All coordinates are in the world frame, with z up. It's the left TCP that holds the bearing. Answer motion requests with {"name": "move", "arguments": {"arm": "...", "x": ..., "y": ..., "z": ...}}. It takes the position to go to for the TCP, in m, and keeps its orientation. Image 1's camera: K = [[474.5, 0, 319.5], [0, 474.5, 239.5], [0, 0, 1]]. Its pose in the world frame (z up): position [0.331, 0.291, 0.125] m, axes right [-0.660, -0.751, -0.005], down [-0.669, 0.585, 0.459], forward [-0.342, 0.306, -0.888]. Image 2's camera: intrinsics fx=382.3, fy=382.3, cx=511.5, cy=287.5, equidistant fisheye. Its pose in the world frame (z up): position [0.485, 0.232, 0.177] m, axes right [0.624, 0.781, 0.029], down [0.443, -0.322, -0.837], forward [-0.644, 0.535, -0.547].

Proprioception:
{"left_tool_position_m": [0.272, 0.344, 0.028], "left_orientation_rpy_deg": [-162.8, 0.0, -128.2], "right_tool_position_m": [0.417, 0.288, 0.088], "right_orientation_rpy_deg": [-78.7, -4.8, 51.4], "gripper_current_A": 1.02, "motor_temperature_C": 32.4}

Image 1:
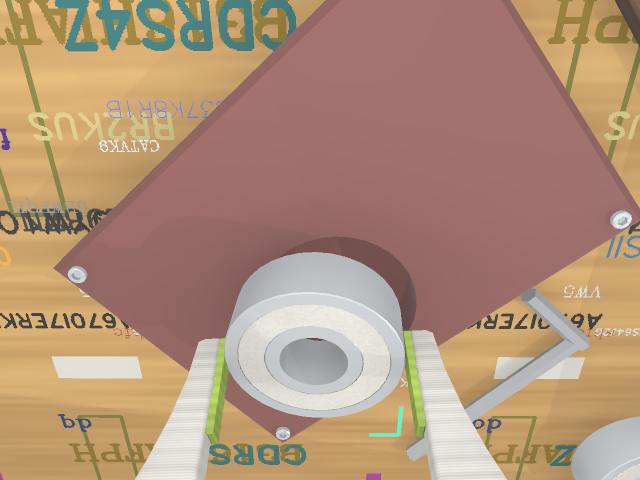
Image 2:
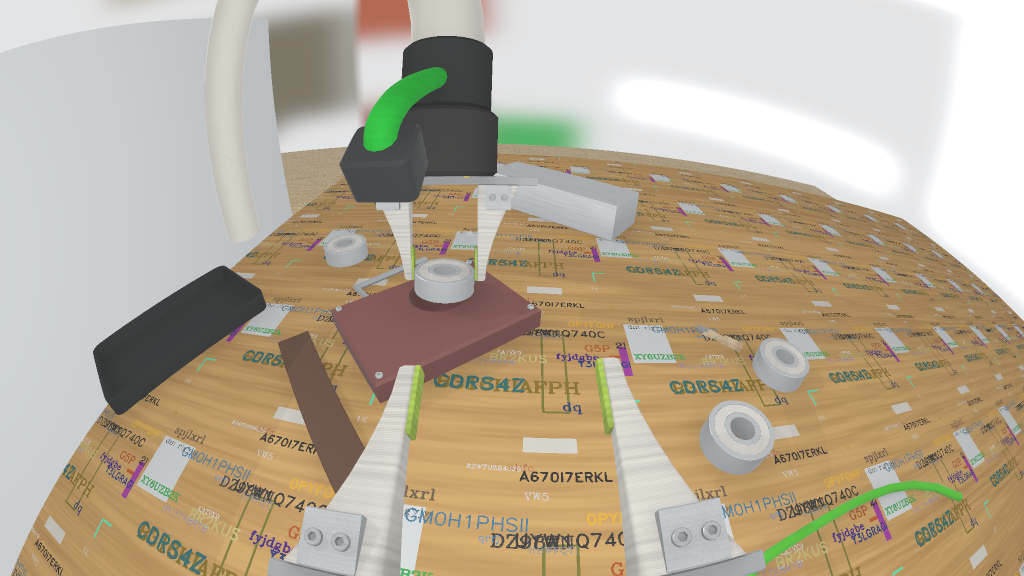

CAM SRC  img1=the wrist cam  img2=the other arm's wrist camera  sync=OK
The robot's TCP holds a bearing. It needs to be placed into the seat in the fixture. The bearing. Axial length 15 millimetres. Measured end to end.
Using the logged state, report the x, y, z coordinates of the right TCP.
[0.417, 0.288, 0.088]
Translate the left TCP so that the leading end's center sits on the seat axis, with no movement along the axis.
{"name": "move", "arguments": {"arm": "left", "x": 0.269, "y": 0.340, "z": 0.028}}
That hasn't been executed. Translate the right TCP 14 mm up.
{"name": "move", "arguments": {"arm": "right", "x": 0.417, "y": 0.288, "z": 0.102}}
